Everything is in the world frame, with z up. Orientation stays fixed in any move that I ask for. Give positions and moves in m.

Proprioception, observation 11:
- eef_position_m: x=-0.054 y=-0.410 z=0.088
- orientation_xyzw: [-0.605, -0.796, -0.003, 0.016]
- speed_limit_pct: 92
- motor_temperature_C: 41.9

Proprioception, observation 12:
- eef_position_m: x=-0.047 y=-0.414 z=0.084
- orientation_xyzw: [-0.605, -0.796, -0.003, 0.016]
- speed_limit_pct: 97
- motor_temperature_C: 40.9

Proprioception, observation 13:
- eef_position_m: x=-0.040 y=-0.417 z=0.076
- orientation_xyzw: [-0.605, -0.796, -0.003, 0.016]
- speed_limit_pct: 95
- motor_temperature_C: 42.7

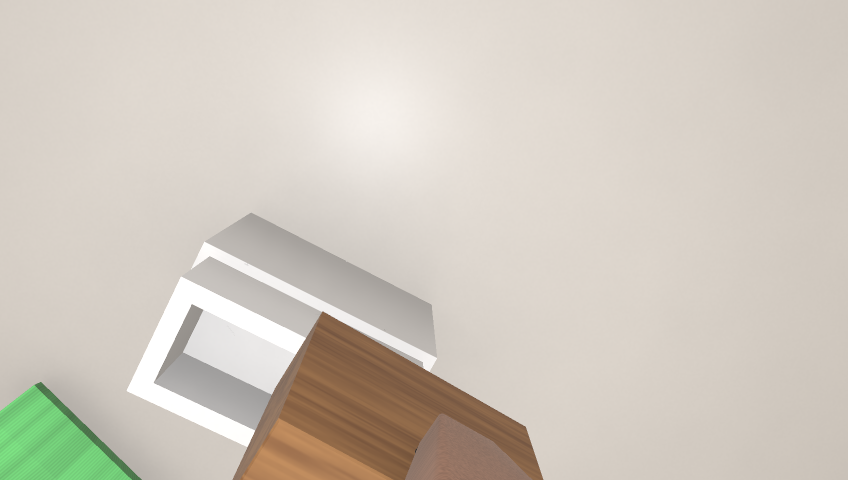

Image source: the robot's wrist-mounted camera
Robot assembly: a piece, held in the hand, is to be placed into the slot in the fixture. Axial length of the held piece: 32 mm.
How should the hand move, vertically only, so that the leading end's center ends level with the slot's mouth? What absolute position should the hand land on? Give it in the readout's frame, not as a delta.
x=-0.040 y=-0.417 z=0.069
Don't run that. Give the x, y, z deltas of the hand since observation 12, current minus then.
x=0.007 y=-0.003 z=-0.008
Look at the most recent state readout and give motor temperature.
42.7 C
